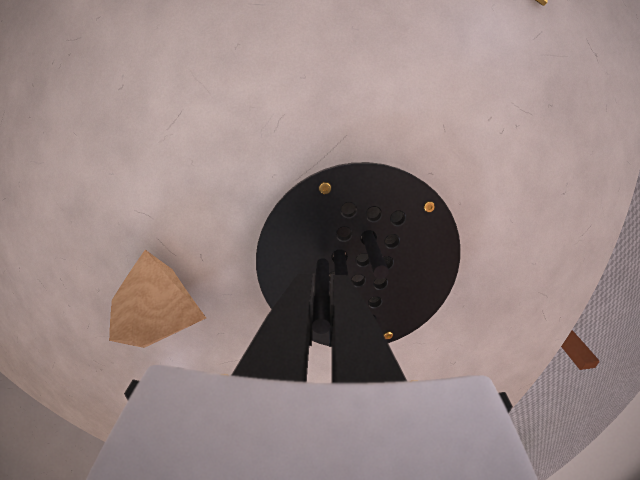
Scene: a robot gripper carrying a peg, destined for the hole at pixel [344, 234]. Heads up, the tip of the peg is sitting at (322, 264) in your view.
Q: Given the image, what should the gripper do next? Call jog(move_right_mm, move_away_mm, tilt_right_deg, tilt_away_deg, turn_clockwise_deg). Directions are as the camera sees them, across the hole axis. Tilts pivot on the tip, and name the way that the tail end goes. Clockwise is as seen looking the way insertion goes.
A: jog(11.1, -11.1, 0, 4, 0)
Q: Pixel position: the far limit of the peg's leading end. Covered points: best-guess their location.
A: (323, 269)
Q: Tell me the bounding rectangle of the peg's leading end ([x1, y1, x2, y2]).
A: [316, 258, 328, 269]
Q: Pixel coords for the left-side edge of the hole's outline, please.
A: (336, 234)
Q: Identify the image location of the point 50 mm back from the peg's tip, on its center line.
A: (321, 325)
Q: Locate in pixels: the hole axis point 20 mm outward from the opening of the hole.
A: (347, 251)
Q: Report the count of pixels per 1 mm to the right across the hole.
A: 2.1
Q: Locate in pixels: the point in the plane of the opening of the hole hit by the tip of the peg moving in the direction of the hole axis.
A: (322, 256)
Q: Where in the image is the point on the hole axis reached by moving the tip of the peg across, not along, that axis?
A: (345, 240)
